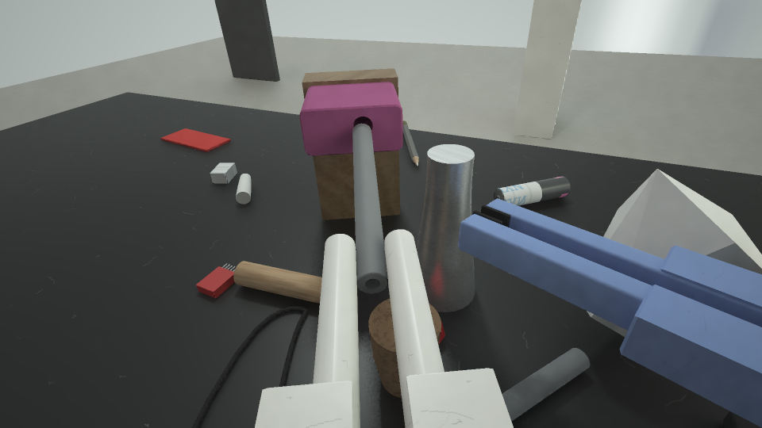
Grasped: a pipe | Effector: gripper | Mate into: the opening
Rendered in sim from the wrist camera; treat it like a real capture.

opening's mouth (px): (363, 126)
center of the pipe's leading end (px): (362, 132)
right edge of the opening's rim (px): (372, 125)
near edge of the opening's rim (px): (362, 116)
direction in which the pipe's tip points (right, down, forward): [-0.08, -0.62, 0.78]
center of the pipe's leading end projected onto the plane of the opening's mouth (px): (361, 131)

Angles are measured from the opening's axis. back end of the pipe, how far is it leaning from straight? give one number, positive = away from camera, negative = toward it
+5.5°

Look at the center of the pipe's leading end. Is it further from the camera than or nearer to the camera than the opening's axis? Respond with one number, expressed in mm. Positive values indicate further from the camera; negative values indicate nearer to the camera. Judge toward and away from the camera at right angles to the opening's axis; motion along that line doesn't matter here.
3.2

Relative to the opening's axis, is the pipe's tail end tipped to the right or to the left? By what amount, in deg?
0.0°

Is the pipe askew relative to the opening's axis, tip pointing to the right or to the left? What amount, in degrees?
0.0°
